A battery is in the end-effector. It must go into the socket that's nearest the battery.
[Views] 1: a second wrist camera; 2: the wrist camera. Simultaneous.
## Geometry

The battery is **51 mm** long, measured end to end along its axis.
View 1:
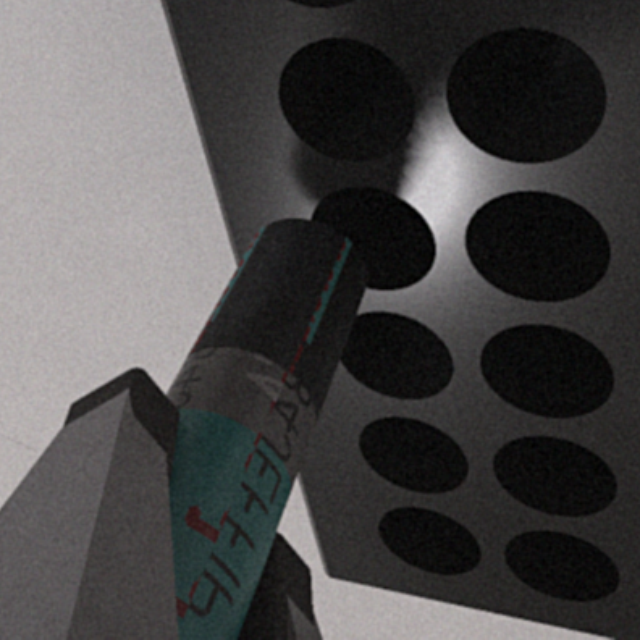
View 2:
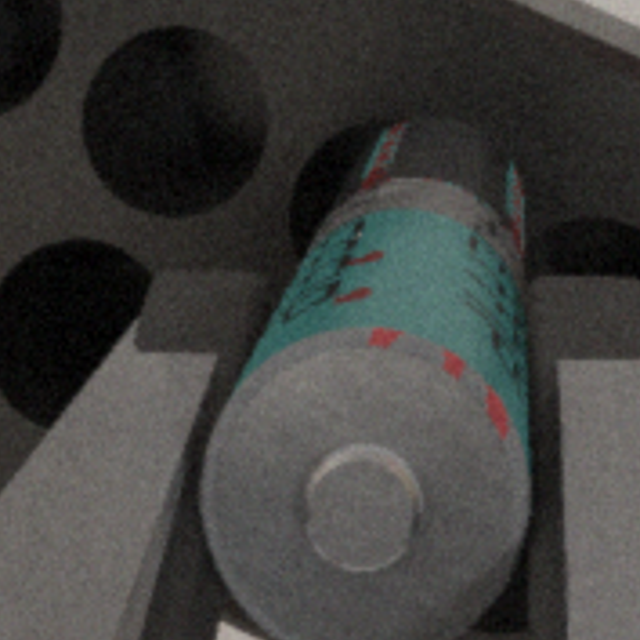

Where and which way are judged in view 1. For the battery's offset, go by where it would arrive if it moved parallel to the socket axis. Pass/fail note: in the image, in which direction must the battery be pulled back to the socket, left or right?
Right

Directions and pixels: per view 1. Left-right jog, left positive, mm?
-5.6 mm

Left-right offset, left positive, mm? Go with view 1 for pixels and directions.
5.6 mm

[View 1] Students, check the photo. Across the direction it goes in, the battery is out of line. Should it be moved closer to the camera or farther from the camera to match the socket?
Farther

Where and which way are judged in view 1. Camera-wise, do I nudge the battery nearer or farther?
farther

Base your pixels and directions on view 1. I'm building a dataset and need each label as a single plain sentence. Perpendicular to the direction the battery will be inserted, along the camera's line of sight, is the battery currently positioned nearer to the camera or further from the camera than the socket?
It is positioned nearer to the camera.
